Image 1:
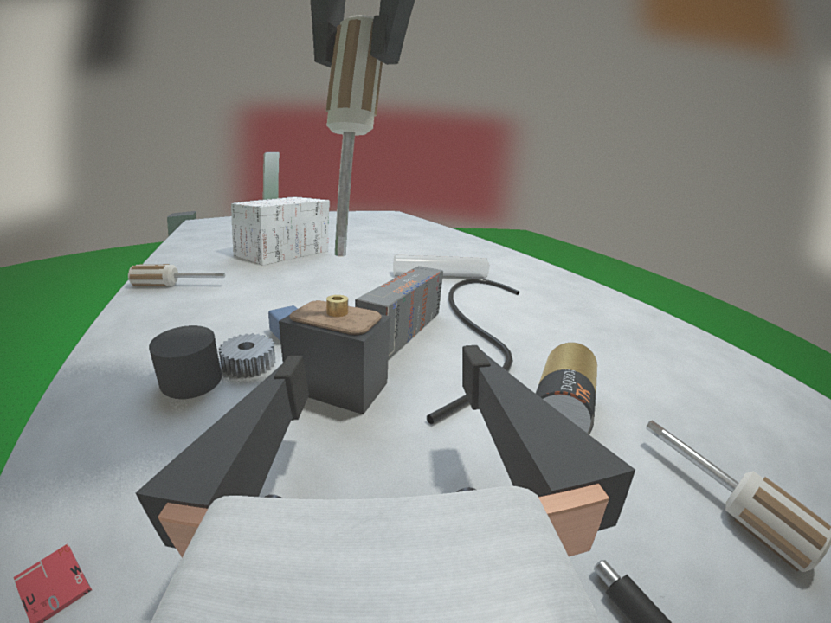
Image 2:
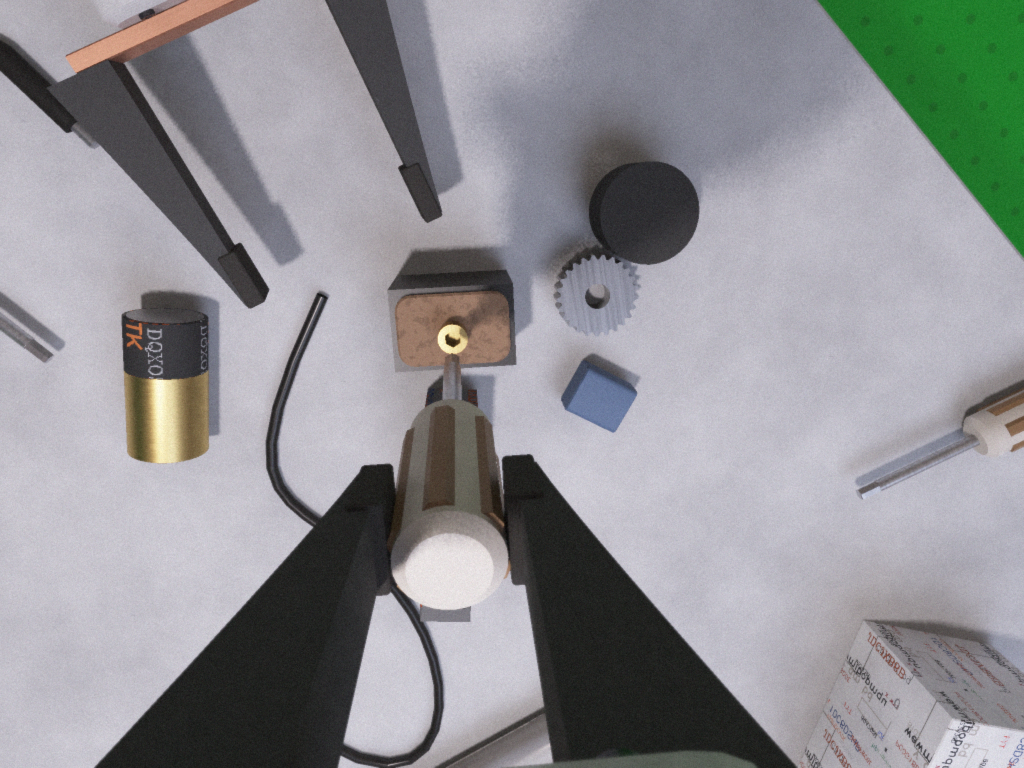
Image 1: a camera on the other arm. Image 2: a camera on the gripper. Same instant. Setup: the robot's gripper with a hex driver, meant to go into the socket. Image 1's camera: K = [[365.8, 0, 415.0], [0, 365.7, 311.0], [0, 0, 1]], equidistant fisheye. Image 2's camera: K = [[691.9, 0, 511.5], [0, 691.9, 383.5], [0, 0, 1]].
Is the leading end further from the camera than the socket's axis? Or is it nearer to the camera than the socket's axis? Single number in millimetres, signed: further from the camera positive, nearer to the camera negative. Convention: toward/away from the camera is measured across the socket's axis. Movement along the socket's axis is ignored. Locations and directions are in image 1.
2.3
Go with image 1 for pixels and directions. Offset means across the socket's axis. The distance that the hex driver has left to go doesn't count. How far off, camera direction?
2.3 mm too far from the camera.
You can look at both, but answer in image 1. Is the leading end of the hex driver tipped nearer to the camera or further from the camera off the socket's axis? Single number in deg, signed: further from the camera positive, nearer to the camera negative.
-4
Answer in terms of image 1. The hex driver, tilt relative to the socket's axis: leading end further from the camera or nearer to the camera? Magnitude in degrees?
4 degrees nearer
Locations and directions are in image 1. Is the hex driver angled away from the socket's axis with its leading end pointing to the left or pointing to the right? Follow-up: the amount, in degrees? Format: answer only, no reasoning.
2 degrees left
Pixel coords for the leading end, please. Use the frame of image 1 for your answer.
(340,255)
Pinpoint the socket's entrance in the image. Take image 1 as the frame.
(337,298)
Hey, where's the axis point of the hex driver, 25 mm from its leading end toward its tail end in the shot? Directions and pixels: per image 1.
(343,206)
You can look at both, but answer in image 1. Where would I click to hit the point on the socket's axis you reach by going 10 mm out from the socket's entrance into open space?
(337,279)
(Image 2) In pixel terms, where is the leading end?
(452,360)
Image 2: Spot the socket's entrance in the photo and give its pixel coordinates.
(452,339)
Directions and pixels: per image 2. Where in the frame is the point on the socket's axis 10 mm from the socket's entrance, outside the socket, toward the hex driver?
(452,345)
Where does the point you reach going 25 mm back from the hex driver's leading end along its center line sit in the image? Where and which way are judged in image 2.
(452,385)
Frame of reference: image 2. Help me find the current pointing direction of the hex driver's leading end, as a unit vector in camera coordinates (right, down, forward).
[-0.08, -0.35, 0.93]
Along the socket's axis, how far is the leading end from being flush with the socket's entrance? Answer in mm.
21.9 mm
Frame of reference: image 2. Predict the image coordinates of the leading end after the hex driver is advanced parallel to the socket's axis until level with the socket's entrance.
(453,345)
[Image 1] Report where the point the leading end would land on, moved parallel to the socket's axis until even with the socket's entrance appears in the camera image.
(339,296)
